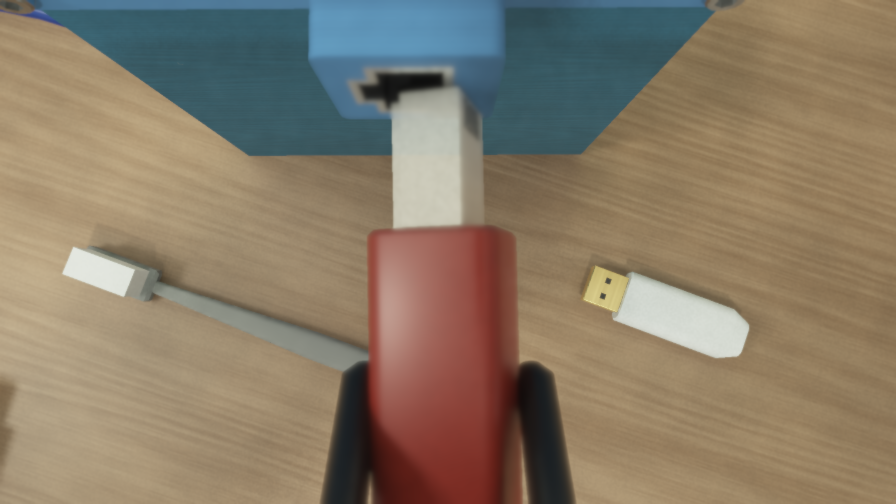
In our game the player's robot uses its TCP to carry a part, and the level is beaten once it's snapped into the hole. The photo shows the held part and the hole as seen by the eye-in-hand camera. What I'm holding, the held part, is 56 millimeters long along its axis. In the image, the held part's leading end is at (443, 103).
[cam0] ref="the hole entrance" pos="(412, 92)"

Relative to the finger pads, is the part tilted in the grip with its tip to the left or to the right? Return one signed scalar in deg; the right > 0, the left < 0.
-1
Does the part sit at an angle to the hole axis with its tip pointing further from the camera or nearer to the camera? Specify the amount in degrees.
nearer, 2°
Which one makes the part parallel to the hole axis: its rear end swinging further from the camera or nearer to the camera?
nearer
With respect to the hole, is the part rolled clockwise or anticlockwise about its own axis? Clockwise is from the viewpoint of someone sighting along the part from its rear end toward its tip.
anticlockwise
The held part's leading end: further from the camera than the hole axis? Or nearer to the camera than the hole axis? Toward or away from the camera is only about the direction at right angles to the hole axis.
further
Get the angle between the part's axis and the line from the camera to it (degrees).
74°
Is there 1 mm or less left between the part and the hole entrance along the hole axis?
yes
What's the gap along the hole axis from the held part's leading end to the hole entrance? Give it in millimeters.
0.4 mm
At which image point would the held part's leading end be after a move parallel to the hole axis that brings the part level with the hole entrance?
(443, 100)
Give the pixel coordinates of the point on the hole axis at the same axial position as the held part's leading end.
(412, 95)
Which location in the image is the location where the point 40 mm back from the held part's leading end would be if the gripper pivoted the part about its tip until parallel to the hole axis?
(445, 454)
